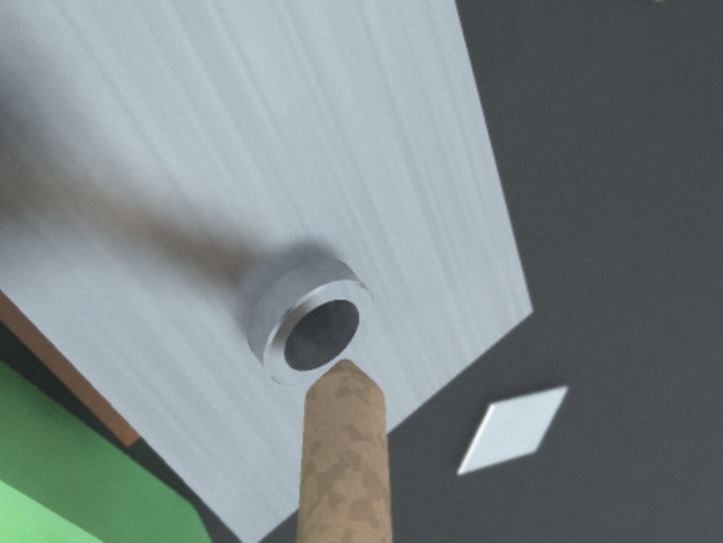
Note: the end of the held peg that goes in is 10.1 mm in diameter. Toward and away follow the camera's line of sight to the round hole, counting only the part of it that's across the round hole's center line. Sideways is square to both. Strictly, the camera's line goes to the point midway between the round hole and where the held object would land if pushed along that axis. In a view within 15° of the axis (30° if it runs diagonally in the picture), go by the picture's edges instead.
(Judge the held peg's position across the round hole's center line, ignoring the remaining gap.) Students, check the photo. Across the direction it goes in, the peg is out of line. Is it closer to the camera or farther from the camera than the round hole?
Farther
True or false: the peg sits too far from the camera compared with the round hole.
True
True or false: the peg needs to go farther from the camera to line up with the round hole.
False
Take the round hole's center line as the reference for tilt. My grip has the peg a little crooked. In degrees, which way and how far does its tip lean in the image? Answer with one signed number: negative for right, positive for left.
-27°
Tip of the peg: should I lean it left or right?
Left.
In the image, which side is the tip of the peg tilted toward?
Right
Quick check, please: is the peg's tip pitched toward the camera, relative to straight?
No
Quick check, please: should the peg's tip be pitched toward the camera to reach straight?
Yes
